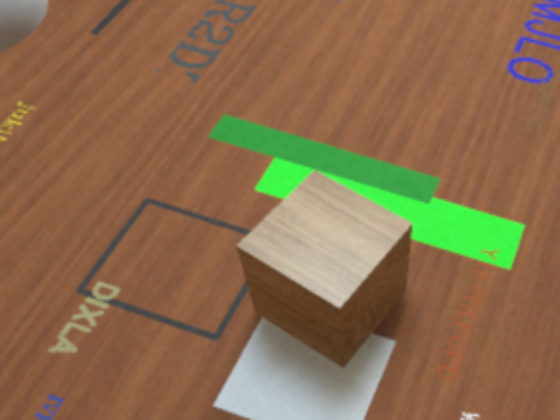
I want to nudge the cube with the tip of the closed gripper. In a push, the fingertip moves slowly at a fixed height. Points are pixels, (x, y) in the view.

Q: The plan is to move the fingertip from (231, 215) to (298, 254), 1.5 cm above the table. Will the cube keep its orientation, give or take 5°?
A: Yes.
